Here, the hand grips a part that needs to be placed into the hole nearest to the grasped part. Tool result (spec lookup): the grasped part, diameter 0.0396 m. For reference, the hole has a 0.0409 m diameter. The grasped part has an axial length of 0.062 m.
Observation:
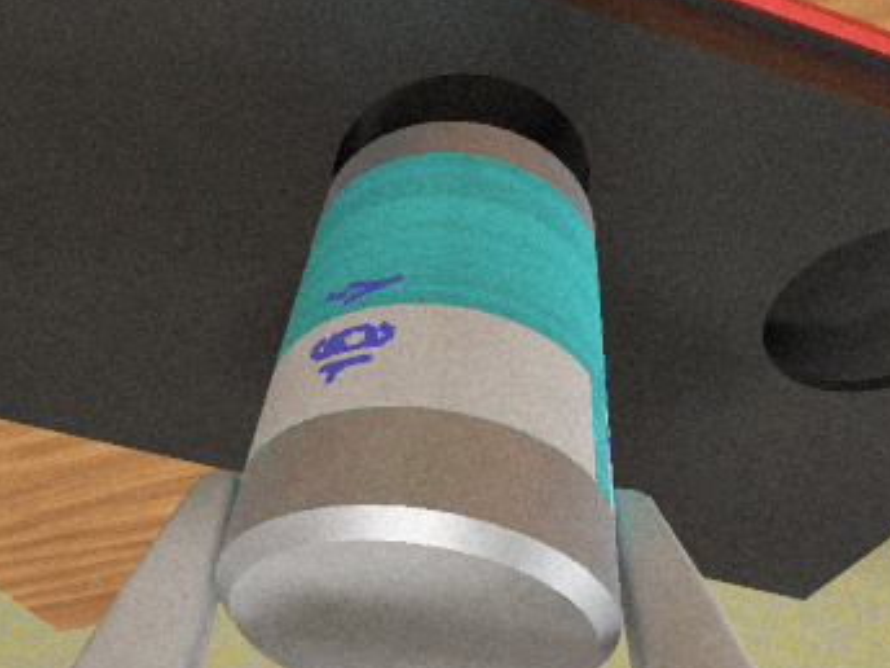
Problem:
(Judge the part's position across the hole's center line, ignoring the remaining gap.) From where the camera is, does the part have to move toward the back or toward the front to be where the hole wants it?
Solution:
back

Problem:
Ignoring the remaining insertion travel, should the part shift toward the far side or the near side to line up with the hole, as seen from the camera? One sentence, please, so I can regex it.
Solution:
It should shift toward the far side.

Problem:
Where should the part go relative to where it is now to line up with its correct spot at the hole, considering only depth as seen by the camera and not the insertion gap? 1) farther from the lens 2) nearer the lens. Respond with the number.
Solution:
1

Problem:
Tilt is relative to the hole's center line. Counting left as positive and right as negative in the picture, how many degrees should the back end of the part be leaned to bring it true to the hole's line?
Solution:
-5°
